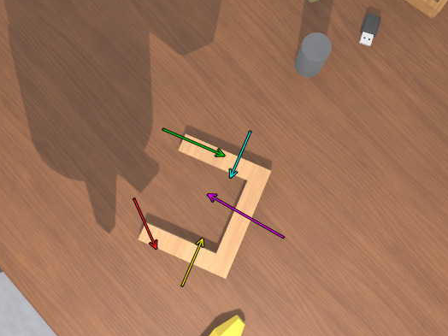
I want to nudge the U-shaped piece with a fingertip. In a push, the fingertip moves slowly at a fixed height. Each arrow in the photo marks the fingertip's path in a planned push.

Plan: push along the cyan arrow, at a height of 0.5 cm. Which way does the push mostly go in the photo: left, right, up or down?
down

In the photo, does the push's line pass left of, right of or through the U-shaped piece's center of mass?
Through it

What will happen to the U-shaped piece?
It slides along with almost no turn.
